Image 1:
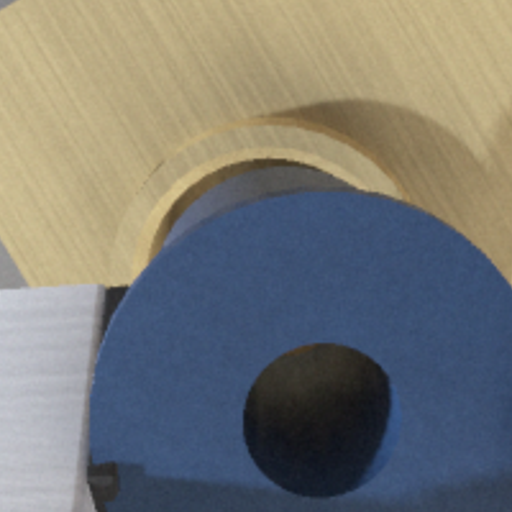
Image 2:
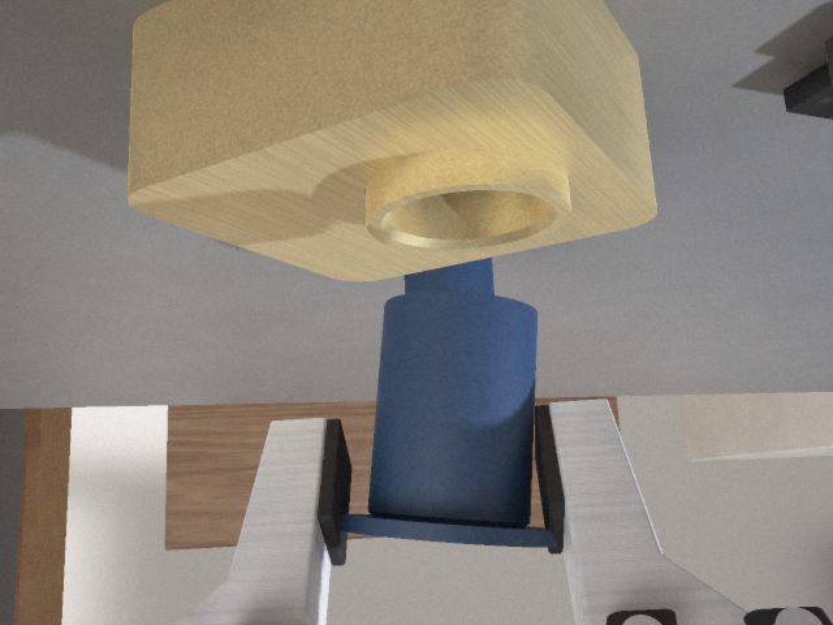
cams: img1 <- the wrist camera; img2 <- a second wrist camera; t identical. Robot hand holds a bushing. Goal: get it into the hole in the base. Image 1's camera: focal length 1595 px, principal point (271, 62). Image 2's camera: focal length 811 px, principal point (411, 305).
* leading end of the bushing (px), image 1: (283, 296)
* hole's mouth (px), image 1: (269, 284)
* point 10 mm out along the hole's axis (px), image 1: (263, 313)
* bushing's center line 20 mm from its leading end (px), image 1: (306, 369)
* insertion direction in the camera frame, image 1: [0.05, -0.10, 0.99]
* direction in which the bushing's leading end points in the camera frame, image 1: [-0.07, -0.11, 0.99]
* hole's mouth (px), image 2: (468, 222)
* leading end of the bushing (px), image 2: (460, 310)
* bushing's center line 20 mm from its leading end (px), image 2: (452, 455)
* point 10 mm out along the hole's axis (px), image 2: (472, 291)
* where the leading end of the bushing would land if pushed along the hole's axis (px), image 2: (455, 227)
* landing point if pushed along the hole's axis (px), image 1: (289, 262)

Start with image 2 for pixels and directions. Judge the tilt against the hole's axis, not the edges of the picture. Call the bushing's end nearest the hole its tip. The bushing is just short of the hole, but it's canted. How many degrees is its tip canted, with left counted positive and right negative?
-7°

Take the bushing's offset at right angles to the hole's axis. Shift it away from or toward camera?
Toward

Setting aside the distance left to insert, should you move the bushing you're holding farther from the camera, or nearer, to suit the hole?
Nearer

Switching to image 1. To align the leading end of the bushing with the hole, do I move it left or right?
left
